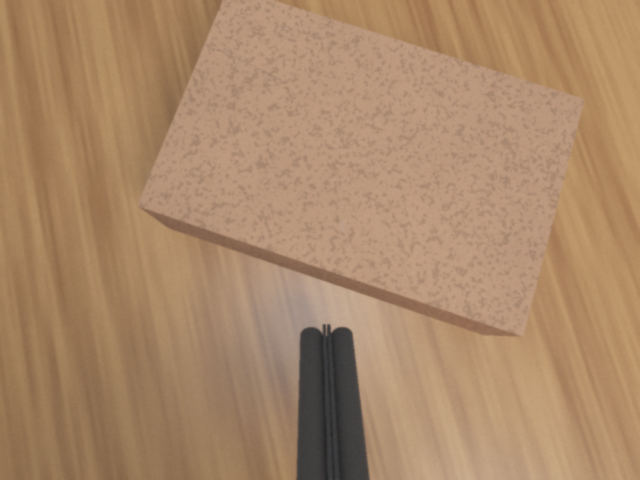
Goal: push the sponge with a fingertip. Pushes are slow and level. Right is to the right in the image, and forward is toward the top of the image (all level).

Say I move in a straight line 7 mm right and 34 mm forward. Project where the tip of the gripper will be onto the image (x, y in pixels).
[350, 225]

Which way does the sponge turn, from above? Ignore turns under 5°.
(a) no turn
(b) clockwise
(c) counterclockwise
a

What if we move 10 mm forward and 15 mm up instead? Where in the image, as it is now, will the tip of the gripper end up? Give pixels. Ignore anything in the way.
[328, 316]
